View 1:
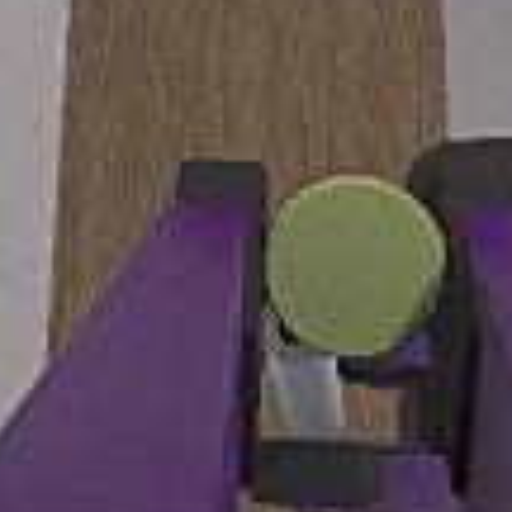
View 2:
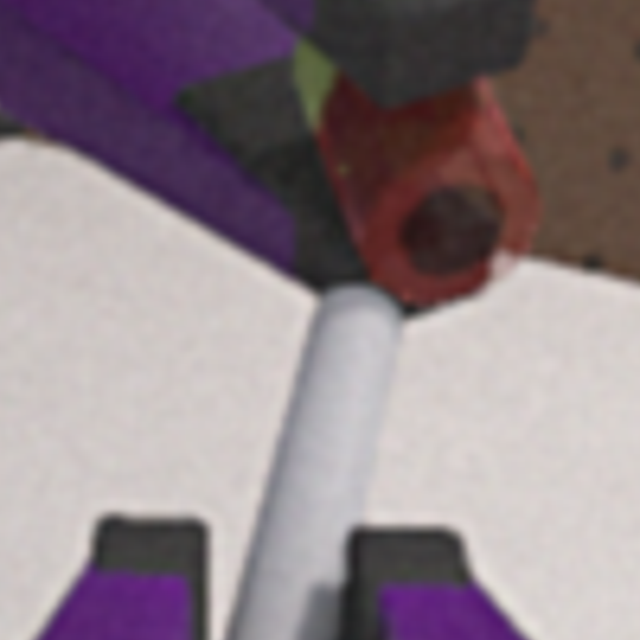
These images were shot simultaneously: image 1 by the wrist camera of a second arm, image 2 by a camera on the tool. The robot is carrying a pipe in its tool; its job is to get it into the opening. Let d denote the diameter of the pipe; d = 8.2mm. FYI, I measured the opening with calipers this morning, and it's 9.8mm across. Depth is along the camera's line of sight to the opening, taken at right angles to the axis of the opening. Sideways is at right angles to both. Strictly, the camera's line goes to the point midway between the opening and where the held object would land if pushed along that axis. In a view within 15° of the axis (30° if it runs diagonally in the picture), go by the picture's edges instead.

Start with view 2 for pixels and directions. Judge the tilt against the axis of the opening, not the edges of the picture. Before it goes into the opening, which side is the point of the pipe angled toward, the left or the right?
It's angled toward the right.
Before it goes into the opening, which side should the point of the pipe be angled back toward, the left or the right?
It should be angled back toward the left.
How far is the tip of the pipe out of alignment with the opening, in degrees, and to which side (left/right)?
17.1 degrees, right
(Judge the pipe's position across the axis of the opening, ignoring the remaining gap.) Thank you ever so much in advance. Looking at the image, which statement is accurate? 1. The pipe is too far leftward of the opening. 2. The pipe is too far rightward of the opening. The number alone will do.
1
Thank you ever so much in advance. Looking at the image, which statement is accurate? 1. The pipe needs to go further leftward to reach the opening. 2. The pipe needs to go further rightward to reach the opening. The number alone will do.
2
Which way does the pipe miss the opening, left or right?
left
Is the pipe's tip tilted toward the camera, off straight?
No.
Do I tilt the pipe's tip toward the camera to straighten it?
Yes.
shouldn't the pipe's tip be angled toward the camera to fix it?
yes
